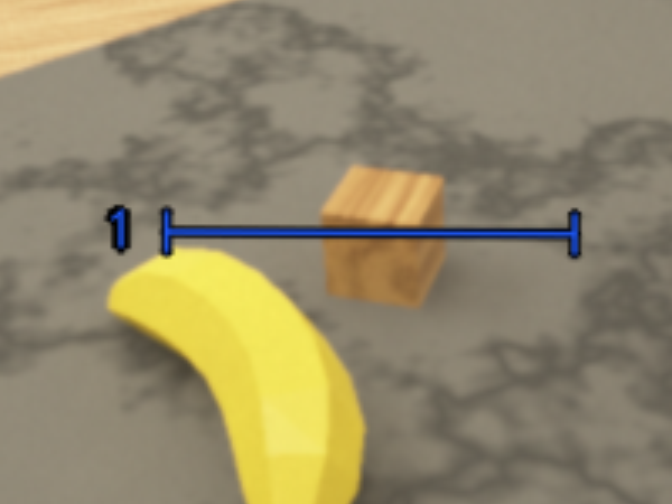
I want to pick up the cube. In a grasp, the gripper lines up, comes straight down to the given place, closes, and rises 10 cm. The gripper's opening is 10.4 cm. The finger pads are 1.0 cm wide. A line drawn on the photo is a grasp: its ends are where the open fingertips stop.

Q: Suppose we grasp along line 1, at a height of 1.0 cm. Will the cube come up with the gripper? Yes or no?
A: Yes
